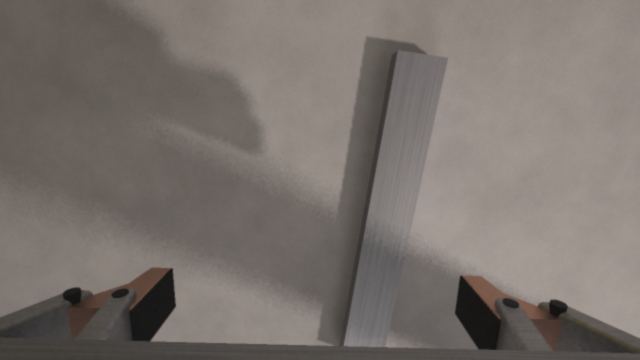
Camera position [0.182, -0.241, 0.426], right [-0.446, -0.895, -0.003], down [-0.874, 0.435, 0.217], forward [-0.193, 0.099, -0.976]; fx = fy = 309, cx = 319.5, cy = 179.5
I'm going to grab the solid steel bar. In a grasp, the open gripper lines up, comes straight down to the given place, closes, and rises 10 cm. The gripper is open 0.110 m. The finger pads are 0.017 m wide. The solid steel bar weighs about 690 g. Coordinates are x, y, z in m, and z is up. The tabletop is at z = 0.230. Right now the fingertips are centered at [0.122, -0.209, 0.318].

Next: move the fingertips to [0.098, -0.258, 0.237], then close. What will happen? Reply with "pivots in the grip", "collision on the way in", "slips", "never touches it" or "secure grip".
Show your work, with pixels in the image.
Open fingertips: [317, 217] and [488, 221]
Their height above the table: 0.007 m
Way in: clear.
The fingers overlap it by 0.008 m from their tips.
Width at the pads: 0.029 m
Once gripped, the pads press on it head-on.
Weight: about 690 g
Center of mass: [385, 223], 0.003 m horizontally from the middle of where it's gripped
The pads can hold that.
Answer: secure grip

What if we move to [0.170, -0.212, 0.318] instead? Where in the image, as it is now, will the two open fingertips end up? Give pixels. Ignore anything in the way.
[109, 176] and [416, 184]
